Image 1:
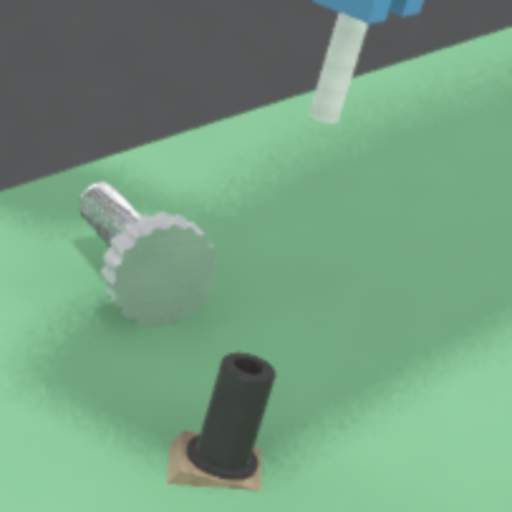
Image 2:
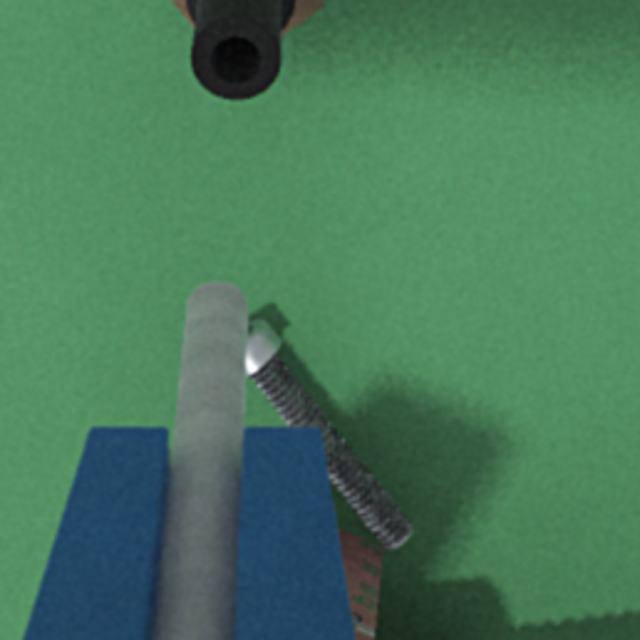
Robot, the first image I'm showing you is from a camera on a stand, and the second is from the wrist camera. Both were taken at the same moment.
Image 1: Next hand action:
It's lined up and straight, so guide it straight in.
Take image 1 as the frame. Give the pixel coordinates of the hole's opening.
(249, 366)
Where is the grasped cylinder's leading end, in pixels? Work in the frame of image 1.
(323, 116)
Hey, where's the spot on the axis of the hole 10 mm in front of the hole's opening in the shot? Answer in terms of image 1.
(261, 326)
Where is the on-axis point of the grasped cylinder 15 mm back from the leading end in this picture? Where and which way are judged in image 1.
(344, 47)
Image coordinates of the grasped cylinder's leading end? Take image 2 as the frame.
(217, 307)
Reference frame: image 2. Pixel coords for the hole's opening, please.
(236, 60)
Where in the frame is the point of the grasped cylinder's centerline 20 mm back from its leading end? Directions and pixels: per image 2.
(208, 440)
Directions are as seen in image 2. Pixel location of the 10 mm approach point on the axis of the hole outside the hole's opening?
(233, 91)
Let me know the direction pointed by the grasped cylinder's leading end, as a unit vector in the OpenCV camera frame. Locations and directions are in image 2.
[0.00, -0.43, 0.90]
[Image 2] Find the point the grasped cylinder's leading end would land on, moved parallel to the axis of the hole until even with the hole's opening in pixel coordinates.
(236, 60)
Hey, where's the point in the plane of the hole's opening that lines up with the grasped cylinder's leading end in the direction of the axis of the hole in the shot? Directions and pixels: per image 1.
(249, 366)
